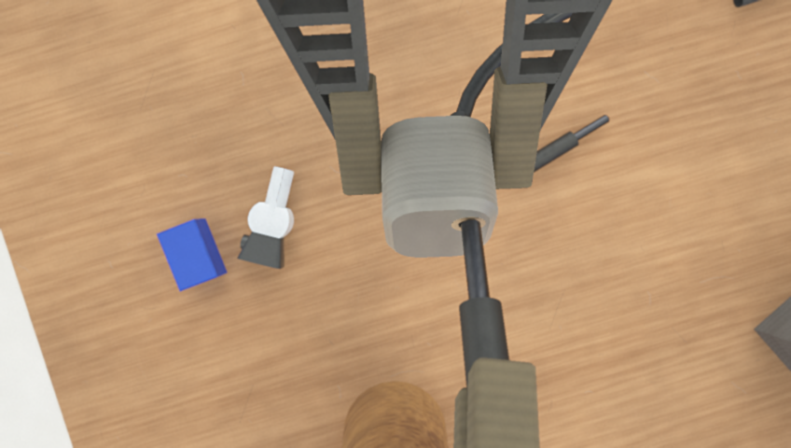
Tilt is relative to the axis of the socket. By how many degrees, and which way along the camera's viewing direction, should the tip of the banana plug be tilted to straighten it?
8° toward the camera

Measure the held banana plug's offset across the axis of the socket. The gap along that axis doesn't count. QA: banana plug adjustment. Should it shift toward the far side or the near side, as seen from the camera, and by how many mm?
Far side, 2 mm

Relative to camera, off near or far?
Near

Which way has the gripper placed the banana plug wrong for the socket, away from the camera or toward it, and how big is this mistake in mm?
Toward the camera, 2 mm.
